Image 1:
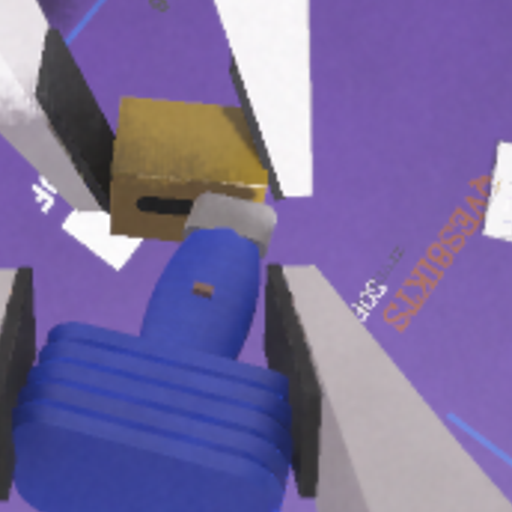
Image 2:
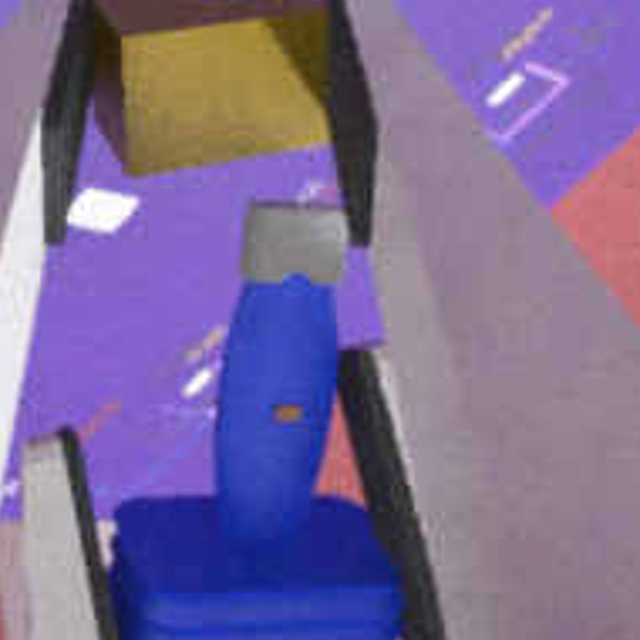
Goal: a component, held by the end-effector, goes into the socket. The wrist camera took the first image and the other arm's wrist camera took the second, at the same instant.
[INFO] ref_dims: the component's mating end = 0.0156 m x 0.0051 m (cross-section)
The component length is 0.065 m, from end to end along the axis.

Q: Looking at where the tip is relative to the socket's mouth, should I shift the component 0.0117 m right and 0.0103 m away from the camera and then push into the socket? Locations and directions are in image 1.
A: No. That move goes the wrong way. Swing the component's tail end 12° right and 12° away from the camera, pivoting on its tip. Twist it 3° clockwise, as seen from its tail end. Shift the component 0.0117 m left and 0.0103 m away from the camera. Then guide it straight in.
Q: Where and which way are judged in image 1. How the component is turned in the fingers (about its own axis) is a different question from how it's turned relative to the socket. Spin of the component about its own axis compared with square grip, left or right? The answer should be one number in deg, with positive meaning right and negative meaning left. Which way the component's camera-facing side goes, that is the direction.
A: 2
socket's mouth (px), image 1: [175, 207]
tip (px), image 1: [236, 208]
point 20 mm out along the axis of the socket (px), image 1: [168, 291]
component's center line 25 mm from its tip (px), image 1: [203, 300]
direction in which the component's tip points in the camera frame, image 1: [0.29, -0.61, 0.74]
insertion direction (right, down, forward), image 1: [0.08, -0.77, 0.63]
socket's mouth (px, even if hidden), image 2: [199, 139]
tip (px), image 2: [299, 206]
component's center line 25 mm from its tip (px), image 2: [277, 383]
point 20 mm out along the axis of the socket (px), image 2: [202, 263]
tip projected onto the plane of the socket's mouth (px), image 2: [298, 157]
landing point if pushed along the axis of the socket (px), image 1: [237, 177]
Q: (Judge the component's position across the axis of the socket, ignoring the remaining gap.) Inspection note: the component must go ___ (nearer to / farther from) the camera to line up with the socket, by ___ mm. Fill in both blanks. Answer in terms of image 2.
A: Farther from, 6.4 mm
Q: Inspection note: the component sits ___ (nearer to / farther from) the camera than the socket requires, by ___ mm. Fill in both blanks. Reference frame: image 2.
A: Nearer to, 6.4 mm
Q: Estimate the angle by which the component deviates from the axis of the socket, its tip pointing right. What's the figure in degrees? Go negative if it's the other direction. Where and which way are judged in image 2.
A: 8
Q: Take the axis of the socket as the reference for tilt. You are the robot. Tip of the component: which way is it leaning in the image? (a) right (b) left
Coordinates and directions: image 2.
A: a
